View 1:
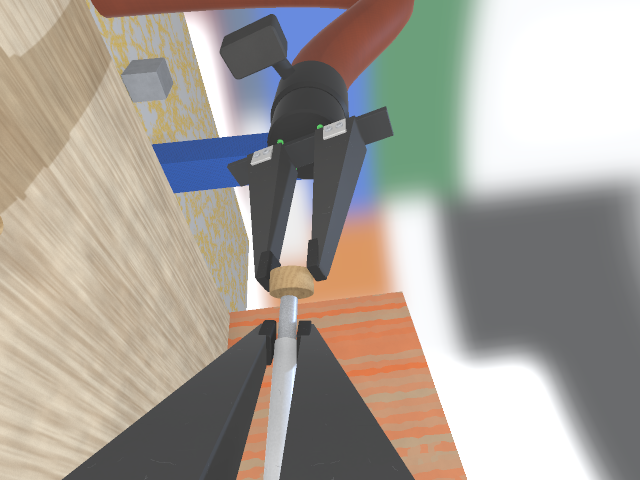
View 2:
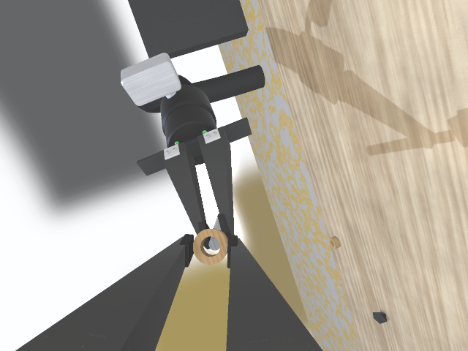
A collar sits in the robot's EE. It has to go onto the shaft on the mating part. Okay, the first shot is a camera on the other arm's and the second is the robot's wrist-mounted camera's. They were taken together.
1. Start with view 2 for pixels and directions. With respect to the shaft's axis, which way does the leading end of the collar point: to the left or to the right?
right
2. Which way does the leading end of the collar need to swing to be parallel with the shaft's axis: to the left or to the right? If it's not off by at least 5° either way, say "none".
left
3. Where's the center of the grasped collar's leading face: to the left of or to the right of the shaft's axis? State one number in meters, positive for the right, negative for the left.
-0.0015
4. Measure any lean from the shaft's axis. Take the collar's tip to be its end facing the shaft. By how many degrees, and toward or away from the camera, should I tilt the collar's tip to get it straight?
12 degrees, toward the camera.
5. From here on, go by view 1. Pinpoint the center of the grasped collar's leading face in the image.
(291, 293)
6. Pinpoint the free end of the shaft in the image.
(289, 299)
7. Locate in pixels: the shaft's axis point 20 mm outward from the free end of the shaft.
(291, 267)
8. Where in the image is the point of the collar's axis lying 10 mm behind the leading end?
(291, 276)
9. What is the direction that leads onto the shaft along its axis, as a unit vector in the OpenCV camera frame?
[-0.01, 0.80, -0.61]
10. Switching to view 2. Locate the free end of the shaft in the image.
(215, 244)
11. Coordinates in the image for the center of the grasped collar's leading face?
(212, 245)
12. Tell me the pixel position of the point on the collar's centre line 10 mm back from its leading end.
(210, 246)
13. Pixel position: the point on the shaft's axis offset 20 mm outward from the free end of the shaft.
(212, 253)
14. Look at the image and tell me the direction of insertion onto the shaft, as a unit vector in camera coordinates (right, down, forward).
[0.02, -0.04, 1.00]
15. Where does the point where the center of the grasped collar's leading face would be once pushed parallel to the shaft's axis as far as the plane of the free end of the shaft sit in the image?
(213, 243)
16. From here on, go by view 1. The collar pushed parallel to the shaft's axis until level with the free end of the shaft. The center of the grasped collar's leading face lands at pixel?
(291, 298)
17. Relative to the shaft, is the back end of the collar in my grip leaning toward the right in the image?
No
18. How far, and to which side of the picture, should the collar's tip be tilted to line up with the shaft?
3° to the left
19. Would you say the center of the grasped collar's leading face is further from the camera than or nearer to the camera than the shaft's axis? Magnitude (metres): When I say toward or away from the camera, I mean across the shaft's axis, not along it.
nearer, 0.0010 m
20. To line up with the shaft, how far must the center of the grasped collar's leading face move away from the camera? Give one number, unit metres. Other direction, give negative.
0.0010
